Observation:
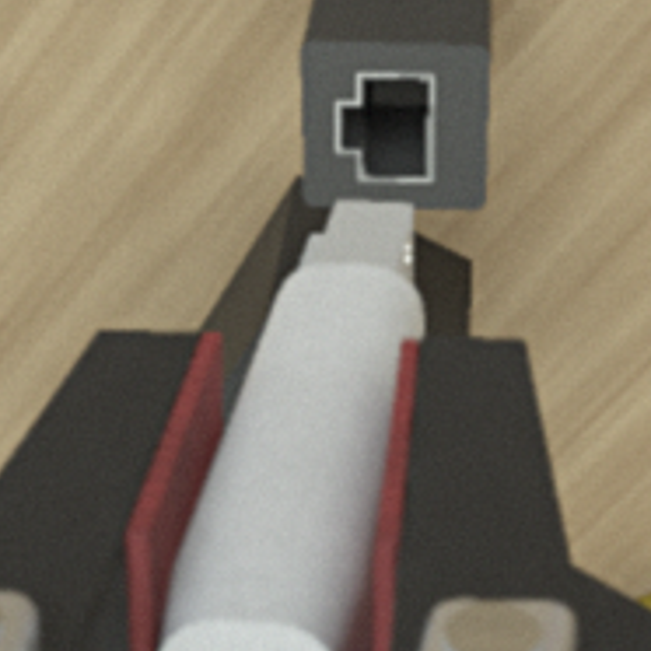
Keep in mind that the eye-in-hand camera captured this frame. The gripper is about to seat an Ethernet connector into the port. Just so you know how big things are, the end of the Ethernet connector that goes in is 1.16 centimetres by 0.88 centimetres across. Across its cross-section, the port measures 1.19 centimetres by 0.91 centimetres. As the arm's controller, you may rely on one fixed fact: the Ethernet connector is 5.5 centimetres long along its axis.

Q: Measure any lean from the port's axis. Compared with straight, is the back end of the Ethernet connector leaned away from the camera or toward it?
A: Toward the camera
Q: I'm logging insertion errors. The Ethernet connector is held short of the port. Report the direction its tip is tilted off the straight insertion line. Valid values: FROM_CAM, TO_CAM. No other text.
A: FROM_CAM
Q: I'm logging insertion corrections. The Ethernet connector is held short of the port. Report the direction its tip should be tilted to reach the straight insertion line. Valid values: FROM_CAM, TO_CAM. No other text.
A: TO_CAM
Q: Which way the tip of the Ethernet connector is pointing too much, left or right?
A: It points too much to the right.
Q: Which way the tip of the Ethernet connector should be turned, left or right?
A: It should be turned to the left.
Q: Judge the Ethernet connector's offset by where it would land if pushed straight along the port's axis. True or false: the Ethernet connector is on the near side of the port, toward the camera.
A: True
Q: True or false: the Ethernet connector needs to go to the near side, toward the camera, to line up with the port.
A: False
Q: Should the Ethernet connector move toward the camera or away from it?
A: away
